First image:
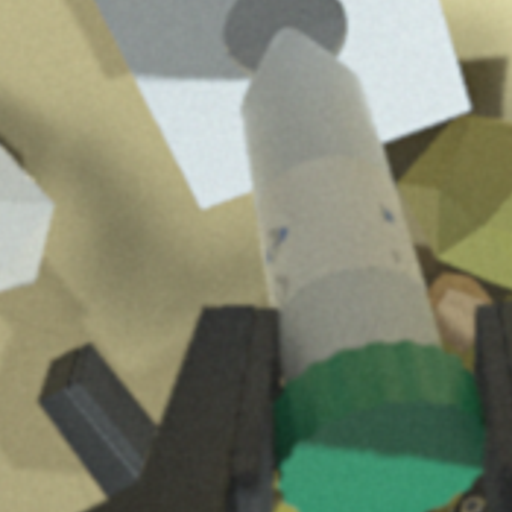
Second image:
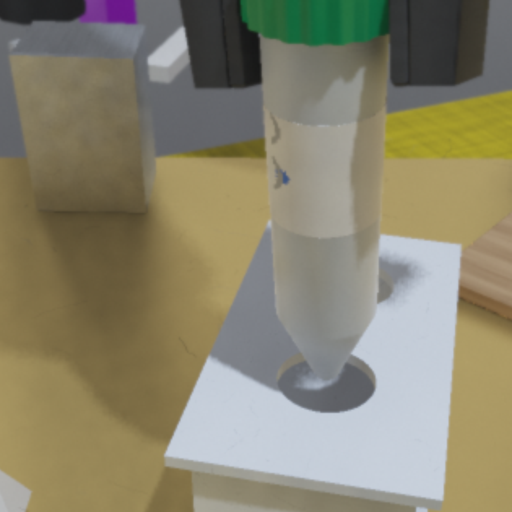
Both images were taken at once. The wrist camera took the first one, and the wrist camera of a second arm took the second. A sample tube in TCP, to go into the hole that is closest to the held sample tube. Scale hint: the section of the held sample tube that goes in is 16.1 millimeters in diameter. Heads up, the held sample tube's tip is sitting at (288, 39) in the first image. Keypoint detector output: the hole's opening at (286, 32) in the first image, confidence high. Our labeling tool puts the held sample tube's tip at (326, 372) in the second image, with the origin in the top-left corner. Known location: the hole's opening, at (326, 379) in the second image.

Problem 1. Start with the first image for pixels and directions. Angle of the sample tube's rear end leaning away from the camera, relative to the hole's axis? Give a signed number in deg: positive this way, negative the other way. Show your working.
If it were straight, the sample tube would be seen about 32° from end-on
It's seen about 37° from end-on
Its rear end leans 37 - 32 = 5° away from the camera, so its tip points toward the camera
=> +5
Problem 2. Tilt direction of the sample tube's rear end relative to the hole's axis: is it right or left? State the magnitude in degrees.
2 degrees left
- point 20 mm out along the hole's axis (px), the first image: (311, 113)
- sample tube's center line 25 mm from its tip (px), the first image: (316, 162)
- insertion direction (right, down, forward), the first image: [-0.23, -0.56, 0.79]
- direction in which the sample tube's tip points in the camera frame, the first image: [-0.20, -0.64, 0.74]
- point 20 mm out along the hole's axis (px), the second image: (333, 282)
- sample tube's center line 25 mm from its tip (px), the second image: (325, 252)
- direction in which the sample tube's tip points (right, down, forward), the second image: [0.02, 0.73, 0.68]
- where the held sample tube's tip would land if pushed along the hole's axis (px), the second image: (326, 380)
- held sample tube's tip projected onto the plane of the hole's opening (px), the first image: (286, 33)
